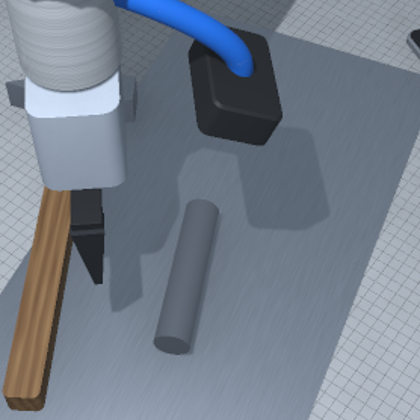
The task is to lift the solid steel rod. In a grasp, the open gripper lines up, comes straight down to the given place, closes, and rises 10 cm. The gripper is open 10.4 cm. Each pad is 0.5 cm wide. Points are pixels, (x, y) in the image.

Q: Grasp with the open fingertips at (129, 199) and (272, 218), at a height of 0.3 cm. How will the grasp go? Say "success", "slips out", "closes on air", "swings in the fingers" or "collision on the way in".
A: closes on air
